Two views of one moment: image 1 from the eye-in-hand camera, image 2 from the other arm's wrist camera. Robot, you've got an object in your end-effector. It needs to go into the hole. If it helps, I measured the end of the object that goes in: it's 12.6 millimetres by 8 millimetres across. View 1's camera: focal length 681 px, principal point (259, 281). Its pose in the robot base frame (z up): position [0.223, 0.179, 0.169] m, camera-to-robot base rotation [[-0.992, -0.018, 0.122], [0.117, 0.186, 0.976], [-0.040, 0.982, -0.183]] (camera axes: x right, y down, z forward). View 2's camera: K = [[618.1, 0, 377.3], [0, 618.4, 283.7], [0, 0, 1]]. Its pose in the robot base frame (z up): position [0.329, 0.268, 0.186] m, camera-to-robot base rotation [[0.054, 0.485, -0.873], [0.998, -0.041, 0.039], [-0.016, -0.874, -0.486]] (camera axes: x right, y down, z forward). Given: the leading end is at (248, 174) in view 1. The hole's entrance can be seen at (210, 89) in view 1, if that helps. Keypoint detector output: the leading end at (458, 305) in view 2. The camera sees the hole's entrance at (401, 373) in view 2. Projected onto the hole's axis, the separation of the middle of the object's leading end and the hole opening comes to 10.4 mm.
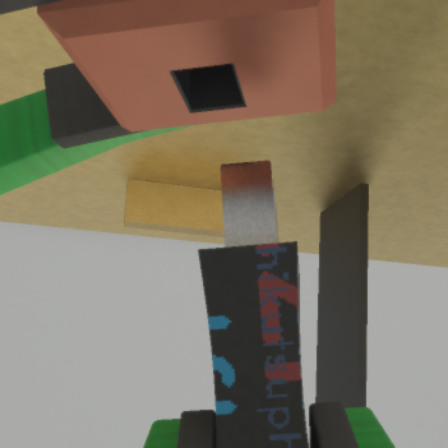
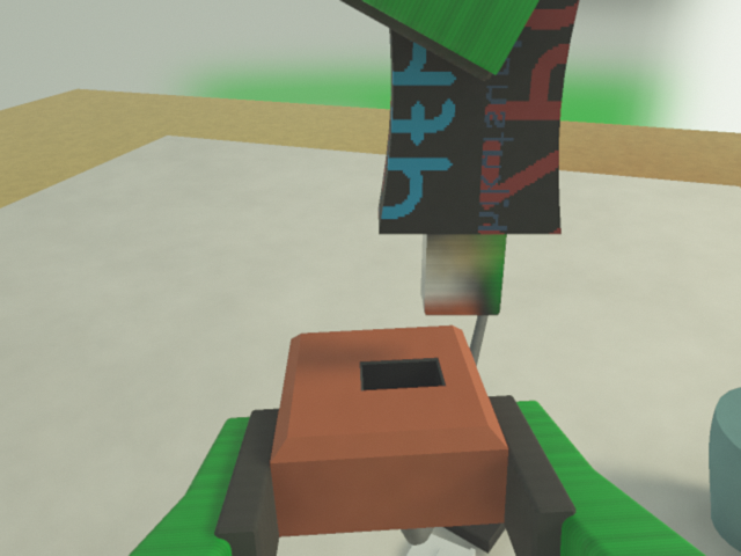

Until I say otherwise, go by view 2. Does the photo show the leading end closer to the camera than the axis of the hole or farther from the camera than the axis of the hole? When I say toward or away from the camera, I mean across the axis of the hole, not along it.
farther
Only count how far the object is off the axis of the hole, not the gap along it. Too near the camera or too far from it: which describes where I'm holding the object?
Too far from it.
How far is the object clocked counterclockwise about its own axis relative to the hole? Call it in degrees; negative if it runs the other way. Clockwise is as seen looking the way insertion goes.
-2
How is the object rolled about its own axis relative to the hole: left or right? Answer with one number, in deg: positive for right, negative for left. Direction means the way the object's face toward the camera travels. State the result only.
-2
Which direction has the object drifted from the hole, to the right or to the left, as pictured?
It has drifted to the right.
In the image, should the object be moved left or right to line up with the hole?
Left
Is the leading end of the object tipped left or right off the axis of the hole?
left
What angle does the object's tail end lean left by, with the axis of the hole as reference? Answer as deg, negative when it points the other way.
-2
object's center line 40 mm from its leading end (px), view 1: (265, 419)
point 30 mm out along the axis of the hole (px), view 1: (220, 279)
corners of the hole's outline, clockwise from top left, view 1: (172, 71), (231, 64), (243, 106), (191, 111)
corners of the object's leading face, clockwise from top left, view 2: (422, 296), (489, 296), (497, 315), (425, 315)
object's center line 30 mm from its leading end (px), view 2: (469, 127)
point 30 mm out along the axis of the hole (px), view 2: (397, 203)
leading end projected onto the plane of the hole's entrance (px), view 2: (457, 358)
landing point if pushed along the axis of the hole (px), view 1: (245, 116)
